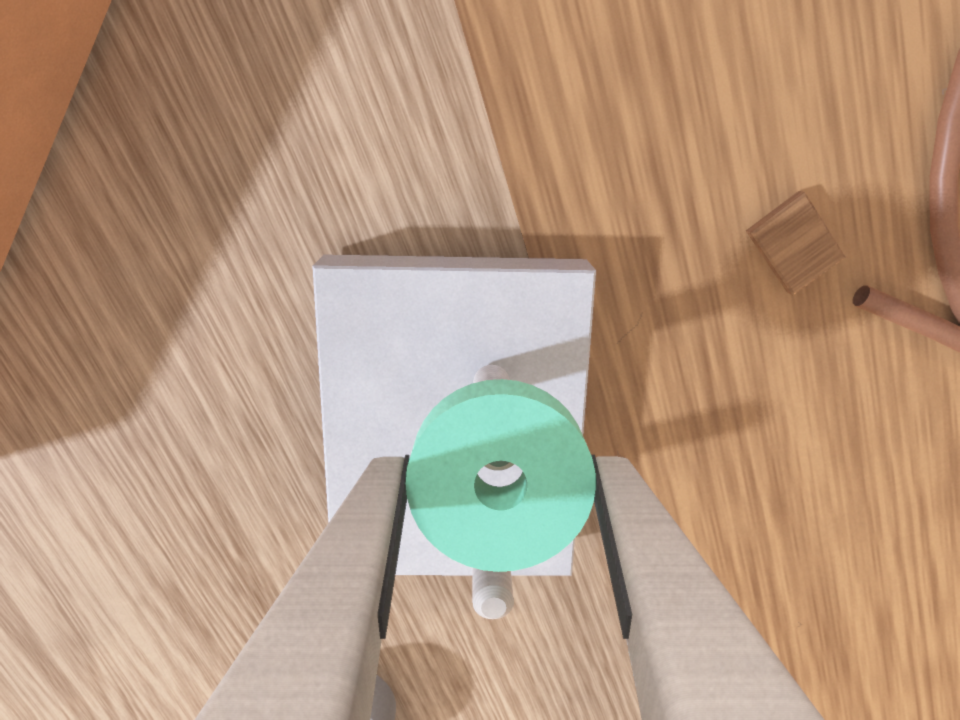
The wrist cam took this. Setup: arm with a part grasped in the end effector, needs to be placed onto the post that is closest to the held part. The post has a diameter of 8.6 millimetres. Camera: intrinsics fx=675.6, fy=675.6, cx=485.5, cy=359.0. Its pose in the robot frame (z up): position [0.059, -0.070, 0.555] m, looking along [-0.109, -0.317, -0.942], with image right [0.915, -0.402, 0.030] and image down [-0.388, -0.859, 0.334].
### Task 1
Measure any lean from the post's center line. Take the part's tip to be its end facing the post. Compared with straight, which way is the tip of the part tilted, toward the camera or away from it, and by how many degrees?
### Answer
Away from the camera, 6.7°
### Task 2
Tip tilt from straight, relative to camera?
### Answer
6.7° away from the camera.
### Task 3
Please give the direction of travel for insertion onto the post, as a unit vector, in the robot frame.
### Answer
[0.00, 0.00, -1.00]
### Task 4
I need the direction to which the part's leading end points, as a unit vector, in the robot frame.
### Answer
[-0.02, -0.12, -0.99]
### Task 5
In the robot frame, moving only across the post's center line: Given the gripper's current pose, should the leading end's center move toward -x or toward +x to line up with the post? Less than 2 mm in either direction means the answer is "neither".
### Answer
neither
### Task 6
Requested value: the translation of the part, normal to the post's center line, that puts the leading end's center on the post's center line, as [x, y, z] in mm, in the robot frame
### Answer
[0.1, 0.2, 0.0]
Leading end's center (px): [499, 463]
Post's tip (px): [498, 454]
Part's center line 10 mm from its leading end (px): [500, 485]
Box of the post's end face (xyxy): [485, 442, 512, 466]
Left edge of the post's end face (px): [485, 456]
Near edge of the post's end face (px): [497, 442]
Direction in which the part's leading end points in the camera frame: [0.00, -0.22, 0.97]
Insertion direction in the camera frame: [-0.03, -0.33, 0.94]
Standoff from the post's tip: 3 mm
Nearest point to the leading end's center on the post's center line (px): [499, 462]
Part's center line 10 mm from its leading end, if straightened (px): [502, 491]
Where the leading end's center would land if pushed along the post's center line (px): [498, 455]
